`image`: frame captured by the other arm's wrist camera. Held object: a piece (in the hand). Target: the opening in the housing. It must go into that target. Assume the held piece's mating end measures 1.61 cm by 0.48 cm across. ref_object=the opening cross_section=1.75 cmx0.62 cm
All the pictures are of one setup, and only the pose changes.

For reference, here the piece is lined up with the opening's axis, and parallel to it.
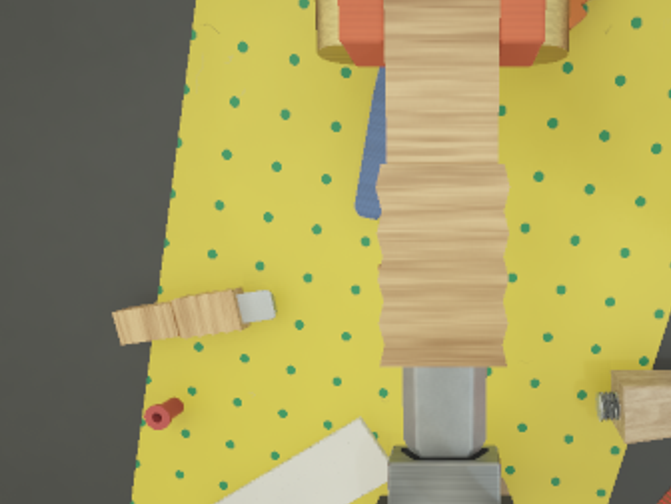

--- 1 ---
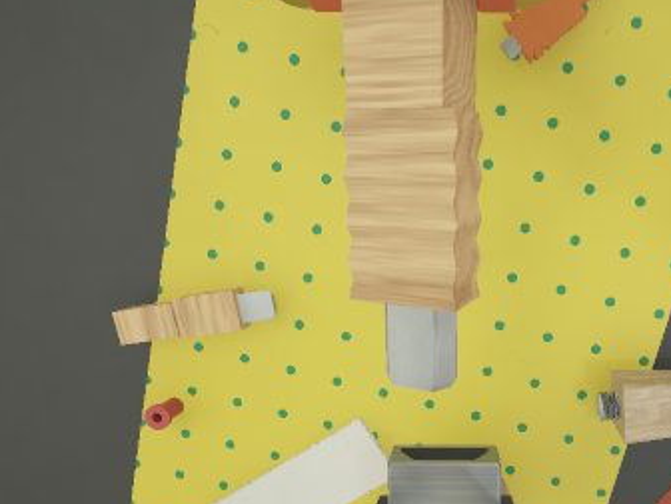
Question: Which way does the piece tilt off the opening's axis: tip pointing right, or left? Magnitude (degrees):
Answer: Left, 0.1 degrees
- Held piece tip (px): (416, 384)
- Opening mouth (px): (444, 453)
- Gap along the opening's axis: 11 mm
